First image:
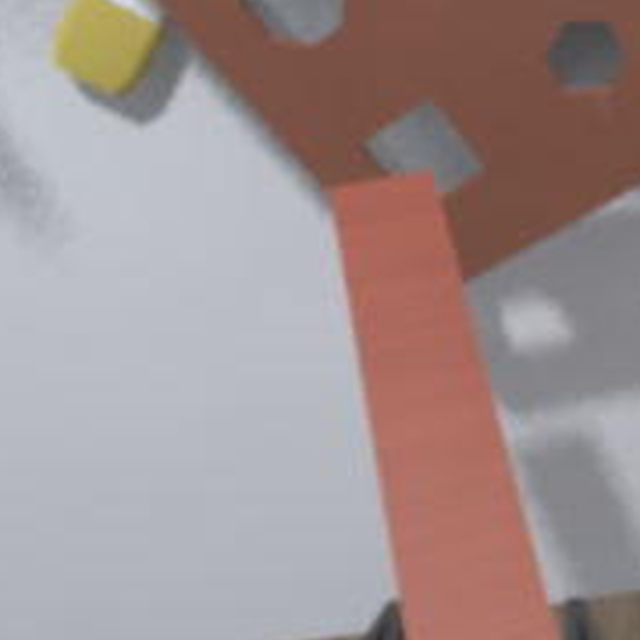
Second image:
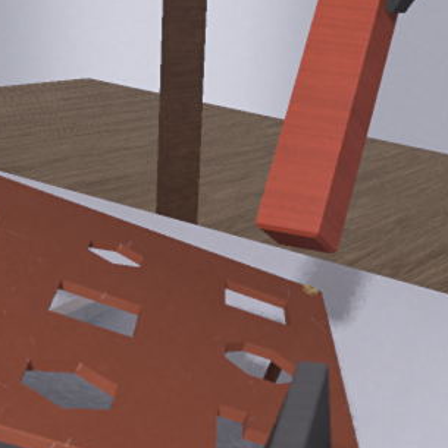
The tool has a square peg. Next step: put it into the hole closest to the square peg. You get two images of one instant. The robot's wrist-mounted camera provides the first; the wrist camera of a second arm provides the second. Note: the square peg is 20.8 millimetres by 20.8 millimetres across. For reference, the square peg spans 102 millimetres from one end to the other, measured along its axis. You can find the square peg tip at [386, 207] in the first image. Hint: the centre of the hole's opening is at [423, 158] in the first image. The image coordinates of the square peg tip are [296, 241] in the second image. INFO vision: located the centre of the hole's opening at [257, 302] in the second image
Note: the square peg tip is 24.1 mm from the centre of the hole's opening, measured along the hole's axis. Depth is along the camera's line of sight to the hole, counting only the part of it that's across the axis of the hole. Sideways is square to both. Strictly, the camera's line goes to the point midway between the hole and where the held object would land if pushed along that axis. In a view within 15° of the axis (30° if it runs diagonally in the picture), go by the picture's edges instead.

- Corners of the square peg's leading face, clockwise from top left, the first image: [334, 187], [425, 170], [433, 226], [350, 243]
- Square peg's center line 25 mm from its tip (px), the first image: [407, 300]
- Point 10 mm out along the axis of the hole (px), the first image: [415, 177]
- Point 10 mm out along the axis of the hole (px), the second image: [269, 275]
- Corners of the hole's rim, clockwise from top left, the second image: [225, 279], [287, 301], [290, 326], [225, 303]
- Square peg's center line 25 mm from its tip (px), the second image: [315, 168]
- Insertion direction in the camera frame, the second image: [-0.42, 0.88, 0.21]
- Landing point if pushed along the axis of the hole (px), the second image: [267, 307]
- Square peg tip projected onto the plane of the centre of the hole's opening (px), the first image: [408, 160]
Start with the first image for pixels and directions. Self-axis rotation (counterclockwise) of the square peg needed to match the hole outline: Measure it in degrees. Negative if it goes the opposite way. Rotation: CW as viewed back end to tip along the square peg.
+32
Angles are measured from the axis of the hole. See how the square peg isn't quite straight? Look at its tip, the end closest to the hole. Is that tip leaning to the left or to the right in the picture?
Left
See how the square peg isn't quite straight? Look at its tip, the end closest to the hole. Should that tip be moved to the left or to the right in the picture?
Right
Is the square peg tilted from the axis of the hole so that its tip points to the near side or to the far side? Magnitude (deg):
12° to the near side
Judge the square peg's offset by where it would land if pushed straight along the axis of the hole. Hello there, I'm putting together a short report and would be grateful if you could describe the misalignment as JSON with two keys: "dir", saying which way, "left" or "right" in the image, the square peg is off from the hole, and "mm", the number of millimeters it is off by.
{"dir": "left", "mm": 2.9}
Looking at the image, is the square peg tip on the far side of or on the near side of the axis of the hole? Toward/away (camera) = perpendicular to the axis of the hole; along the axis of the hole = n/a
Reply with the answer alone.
Far side
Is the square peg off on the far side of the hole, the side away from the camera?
Yes
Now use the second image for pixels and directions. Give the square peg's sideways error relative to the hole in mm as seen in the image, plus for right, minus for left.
+3.4 mm
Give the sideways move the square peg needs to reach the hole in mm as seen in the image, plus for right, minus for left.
-3.4 mm
